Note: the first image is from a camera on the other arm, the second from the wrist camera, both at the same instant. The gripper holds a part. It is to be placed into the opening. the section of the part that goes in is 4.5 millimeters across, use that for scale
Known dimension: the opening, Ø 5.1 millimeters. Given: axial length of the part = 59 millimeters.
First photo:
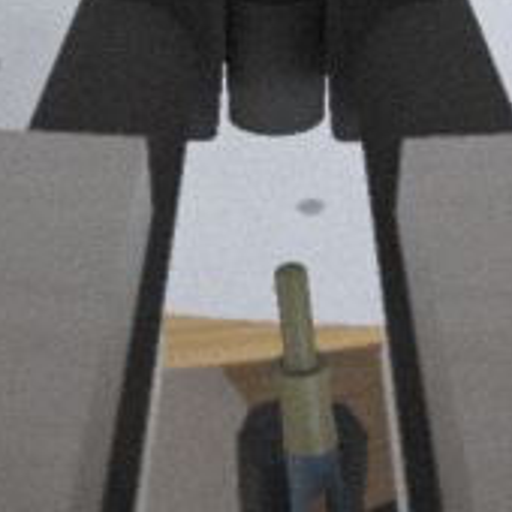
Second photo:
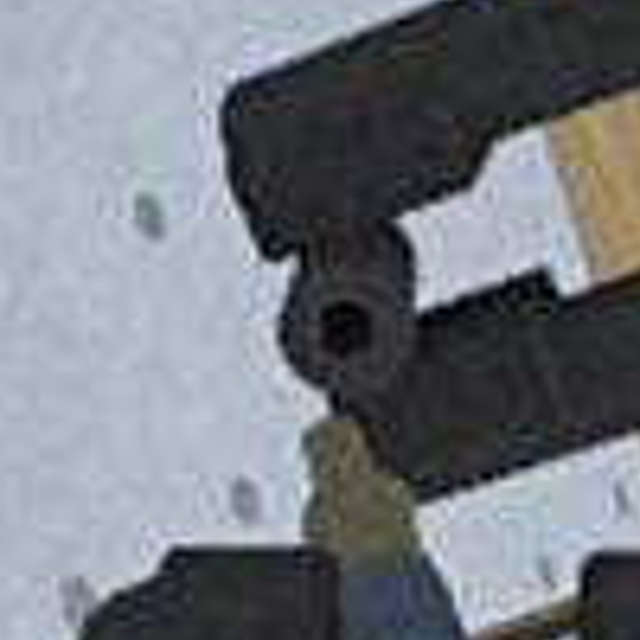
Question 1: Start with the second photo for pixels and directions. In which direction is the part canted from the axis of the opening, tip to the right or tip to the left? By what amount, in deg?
11° left
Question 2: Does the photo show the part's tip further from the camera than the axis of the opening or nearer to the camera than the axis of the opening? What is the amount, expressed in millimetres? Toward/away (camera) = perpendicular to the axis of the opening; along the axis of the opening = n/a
1.6 mm further
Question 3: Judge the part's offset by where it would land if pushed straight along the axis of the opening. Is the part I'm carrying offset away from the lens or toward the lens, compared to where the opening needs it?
It's offset away from the lens.
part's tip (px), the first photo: (290, 268)
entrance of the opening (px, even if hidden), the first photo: (276, 114)
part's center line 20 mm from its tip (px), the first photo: (303, 386)
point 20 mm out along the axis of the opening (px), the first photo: (277, 246)
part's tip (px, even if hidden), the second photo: (329, 441)
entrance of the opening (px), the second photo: (344, 331)
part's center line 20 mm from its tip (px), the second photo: (367, 547)
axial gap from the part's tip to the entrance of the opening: 24.0 mm
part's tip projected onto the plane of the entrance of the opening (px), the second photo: (348, 350)
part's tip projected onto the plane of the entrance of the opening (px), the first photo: (290, 112)
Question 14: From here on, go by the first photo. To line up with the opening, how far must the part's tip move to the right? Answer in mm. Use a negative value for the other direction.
-1.7
